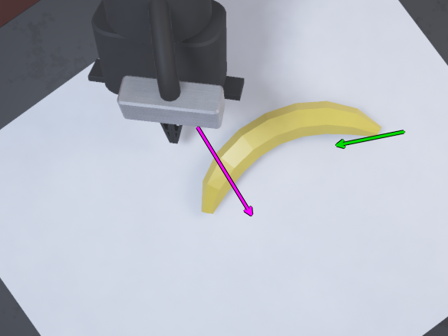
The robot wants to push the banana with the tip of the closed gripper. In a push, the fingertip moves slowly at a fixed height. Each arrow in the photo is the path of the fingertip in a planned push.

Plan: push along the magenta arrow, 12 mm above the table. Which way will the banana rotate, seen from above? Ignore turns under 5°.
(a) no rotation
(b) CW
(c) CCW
c

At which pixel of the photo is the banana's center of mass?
(277, 139)

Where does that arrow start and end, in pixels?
From (198, 127) to (251, 214)
